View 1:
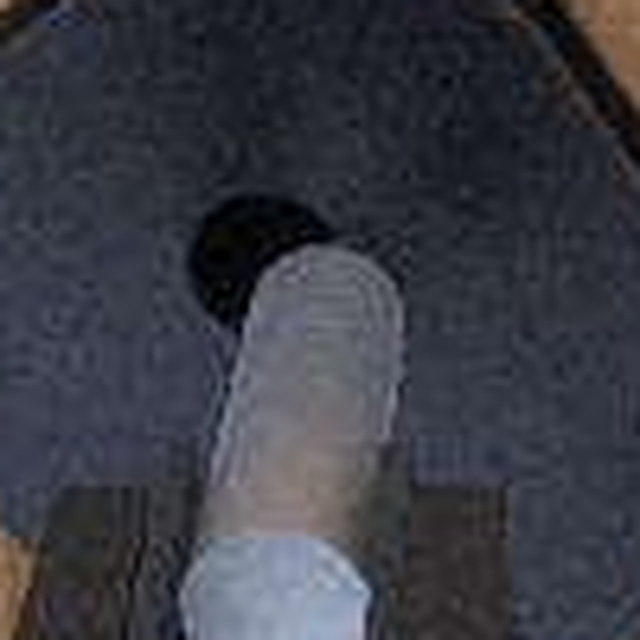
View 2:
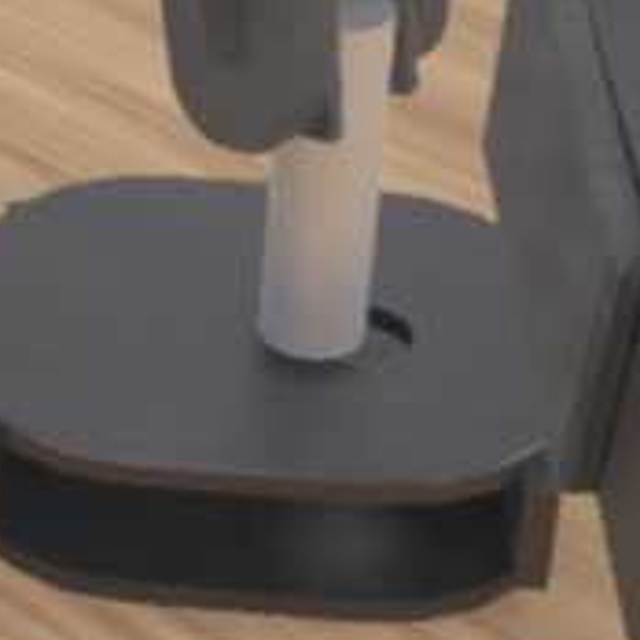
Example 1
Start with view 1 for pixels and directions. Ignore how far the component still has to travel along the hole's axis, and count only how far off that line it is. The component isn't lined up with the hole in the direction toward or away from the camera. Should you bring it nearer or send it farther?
Nearer
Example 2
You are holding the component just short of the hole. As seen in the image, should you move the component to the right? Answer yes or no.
No
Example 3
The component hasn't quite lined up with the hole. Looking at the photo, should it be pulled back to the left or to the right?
It should be pulled back to the left.
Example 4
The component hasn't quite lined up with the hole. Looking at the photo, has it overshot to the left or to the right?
It has overshot to the right.
